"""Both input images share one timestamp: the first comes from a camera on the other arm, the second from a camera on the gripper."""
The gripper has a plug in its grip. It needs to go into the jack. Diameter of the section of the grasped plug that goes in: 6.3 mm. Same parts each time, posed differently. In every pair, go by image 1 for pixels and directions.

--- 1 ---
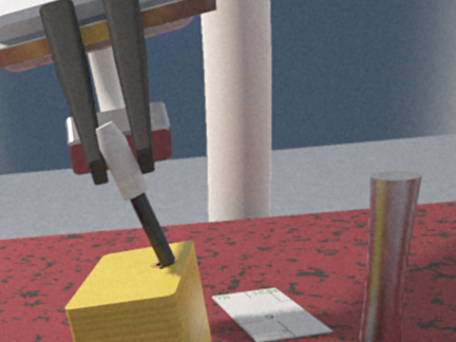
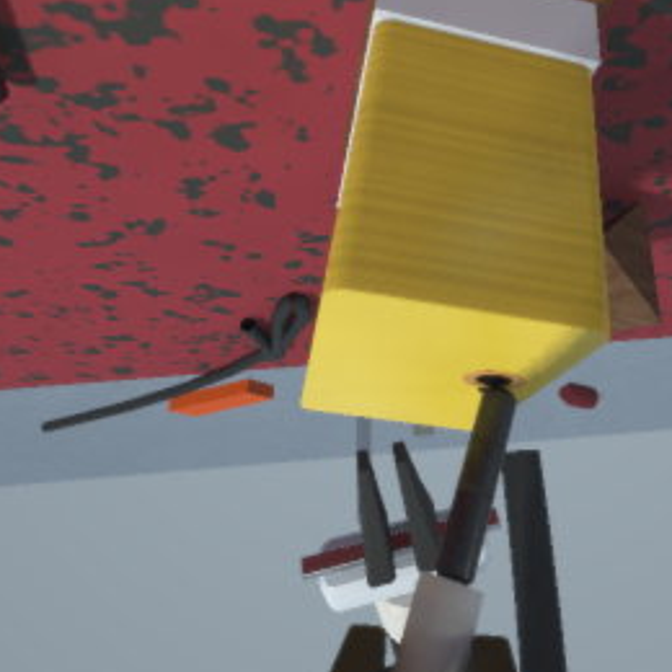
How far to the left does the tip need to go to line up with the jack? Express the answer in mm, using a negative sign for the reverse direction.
1.8
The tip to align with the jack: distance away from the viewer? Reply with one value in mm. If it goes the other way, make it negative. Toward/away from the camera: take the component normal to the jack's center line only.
4.2

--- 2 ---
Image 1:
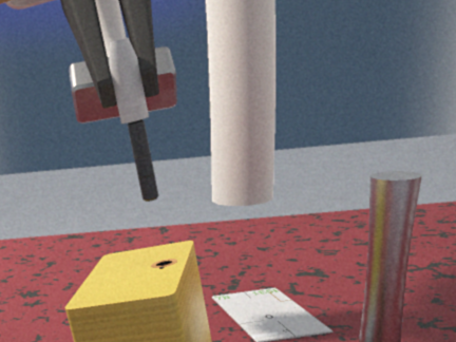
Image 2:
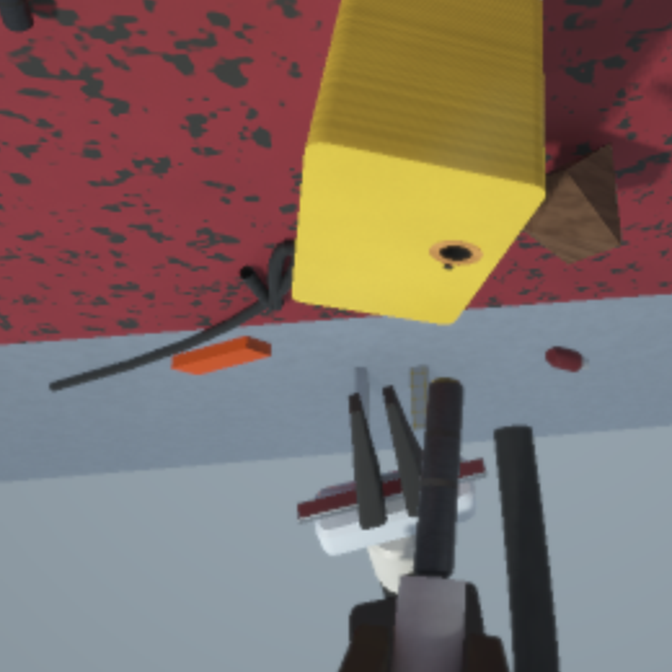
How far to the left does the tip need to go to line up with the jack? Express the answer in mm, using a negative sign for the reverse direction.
0.0
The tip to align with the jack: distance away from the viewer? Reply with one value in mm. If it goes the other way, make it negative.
0.0

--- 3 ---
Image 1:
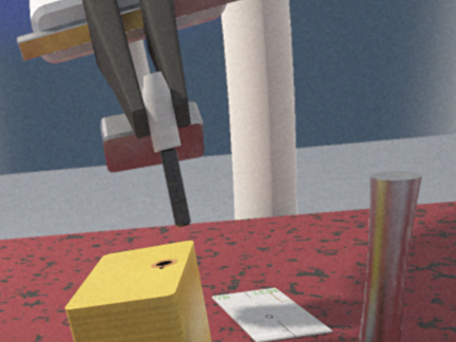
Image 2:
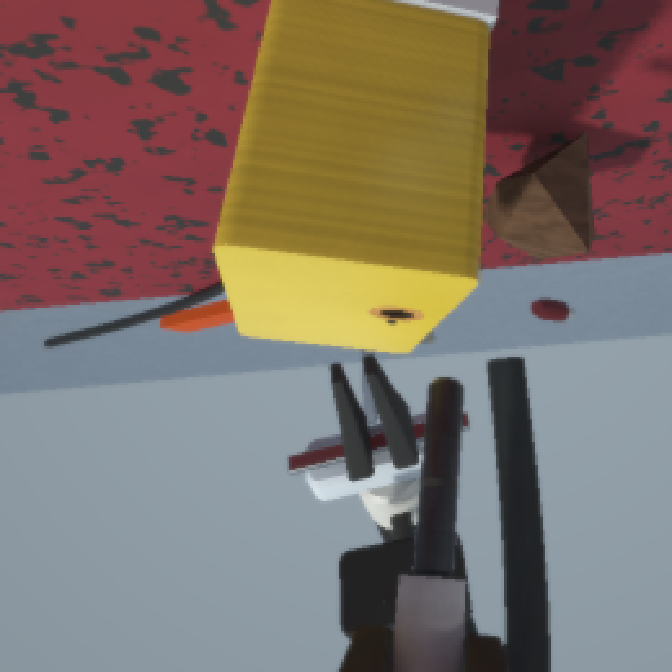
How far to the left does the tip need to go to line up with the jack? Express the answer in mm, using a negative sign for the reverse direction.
10.2
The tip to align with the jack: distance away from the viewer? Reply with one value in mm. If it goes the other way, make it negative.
-3.6

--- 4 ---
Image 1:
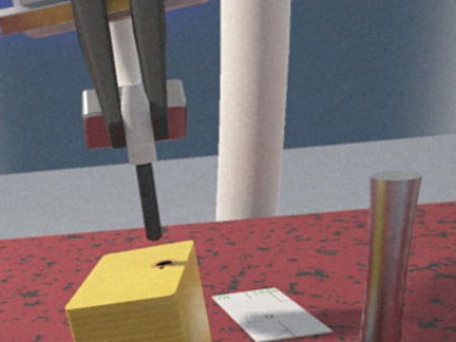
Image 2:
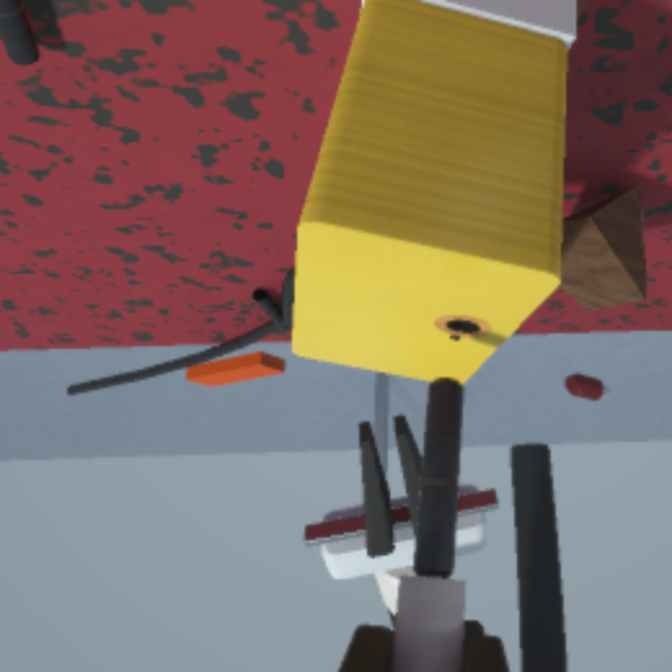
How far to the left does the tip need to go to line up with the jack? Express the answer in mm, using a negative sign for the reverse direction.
-1.7
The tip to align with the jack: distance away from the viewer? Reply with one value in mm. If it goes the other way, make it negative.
0.7

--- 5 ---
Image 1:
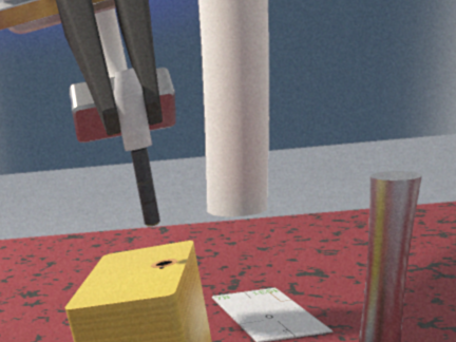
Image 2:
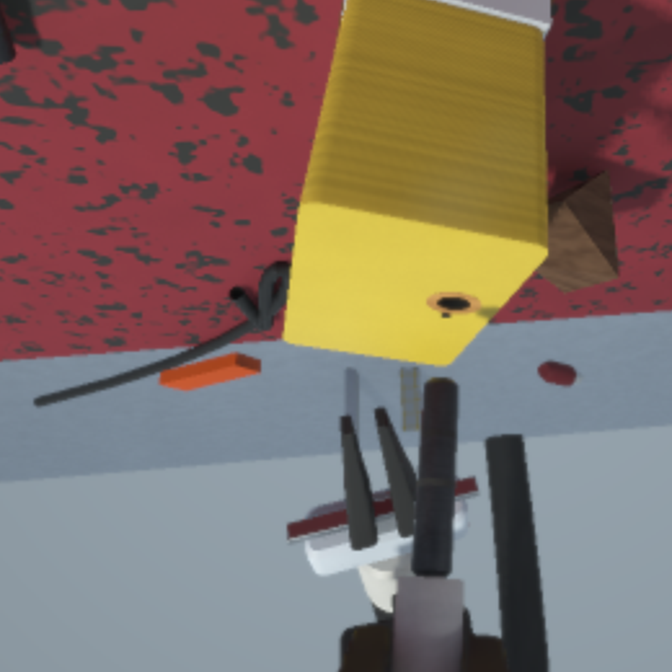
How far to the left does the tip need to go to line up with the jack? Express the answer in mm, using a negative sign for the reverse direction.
-1.3
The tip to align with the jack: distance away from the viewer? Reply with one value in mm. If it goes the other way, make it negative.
-1.8

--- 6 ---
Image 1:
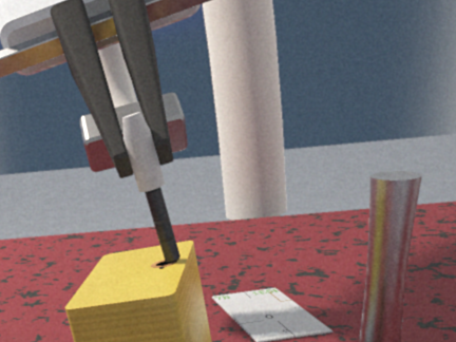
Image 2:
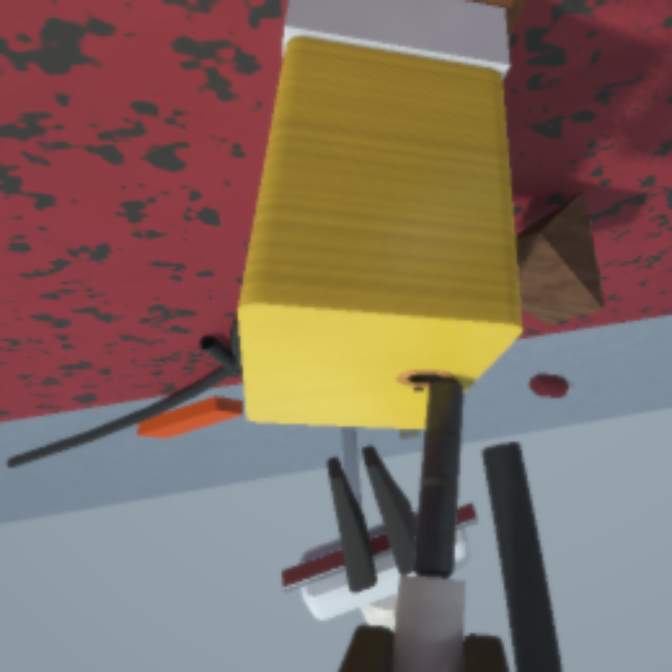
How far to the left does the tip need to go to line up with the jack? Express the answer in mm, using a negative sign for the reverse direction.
3.7
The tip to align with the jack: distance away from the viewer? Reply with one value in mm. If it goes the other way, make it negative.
0.3
